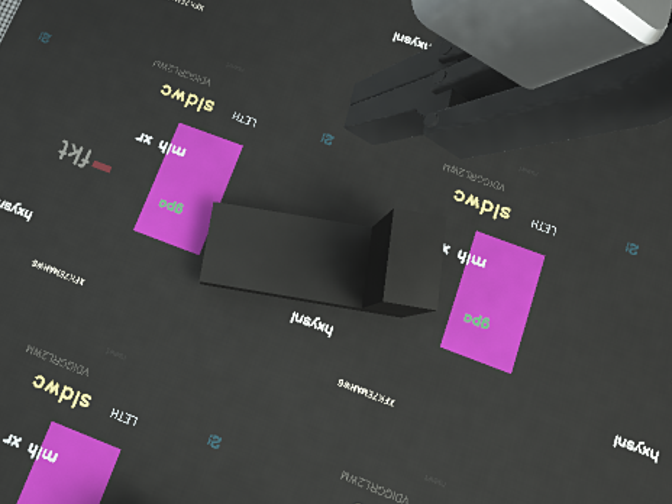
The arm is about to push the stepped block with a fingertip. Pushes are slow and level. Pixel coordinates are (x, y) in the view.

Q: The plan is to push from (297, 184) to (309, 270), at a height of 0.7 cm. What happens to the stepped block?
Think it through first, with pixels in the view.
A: In the view, it goes mostly down.
The center of mass is at (343, 261). Projected to the push's height, it's at (339, 265).
The push's line passes left of the center of mass.
Pushing down, left of the center of mass, turns it counterclockwise.
Answer: It slides, and turns counterclockwise by about 25° (seen from above).
